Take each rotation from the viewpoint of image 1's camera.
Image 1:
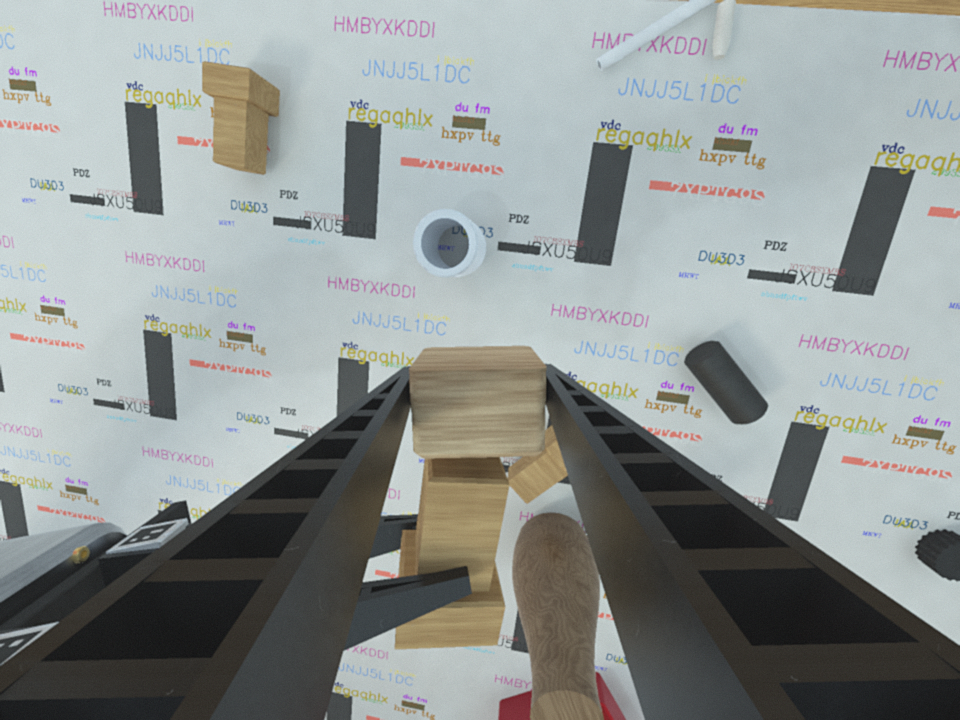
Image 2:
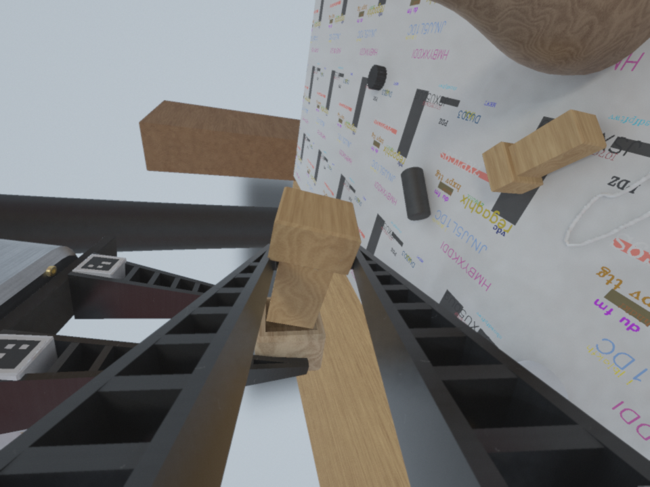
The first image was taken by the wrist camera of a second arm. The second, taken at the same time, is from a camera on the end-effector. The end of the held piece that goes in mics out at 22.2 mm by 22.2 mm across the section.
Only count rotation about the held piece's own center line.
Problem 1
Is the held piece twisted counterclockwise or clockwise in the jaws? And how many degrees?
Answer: counterclockwise, 2 degrees
